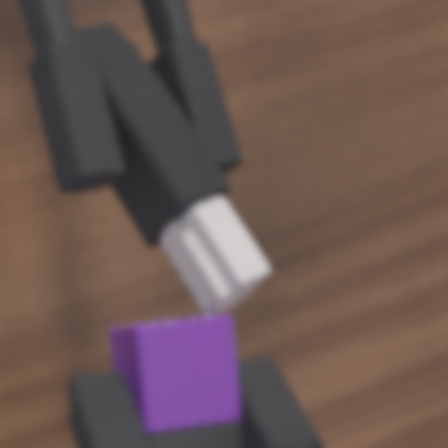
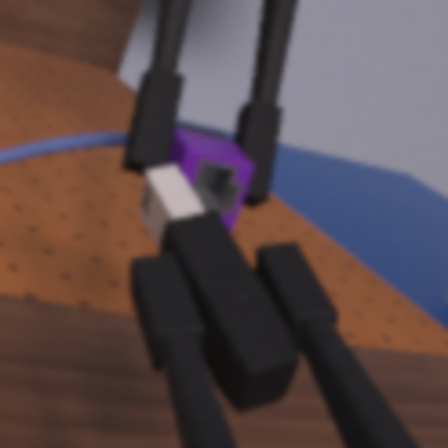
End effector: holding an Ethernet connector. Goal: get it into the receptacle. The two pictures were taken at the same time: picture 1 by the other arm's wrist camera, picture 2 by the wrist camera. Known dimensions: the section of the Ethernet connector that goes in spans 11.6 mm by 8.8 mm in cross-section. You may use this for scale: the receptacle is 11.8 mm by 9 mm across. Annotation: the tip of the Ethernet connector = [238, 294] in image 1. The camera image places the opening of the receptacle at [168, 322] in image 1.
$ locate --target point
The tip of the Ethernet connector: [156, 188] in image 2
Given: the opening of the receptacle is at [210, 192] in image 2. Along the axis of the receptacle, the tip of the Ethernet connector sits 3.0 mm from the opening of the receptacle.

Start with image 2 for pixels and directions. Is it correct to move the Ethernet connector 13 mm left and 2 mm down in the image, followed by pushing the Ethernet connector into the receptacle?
Not yet. That move goes the wrong way. Swing the Ethernet connector's rear end 15 degrees left and 23 degrees up in the image, pivoting on its tip. Roll it 17 degrees clockwise, as seen from its rear end. Move the Ethernet connector 13 mm right and 2 mm down in the image. Then slide it straight in.
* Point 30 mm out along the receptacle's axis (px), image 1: [147, 135]
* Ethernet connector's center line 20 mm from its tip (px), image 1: [175, 195]
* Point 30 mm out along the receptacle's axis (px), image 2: [248, 248]
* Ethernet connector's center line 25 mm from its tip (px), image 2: [206, 275]
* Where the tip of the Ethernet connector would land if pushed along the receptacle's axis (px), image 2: [154, 183]
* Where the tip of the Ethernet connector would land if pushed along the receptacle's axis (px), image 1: [240, 313]

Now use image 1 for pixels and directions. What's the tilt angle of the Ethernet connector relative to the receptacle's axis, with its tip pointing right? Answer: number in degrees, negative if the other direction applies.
25

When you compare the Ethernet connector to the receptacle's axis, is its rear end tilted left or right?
Left
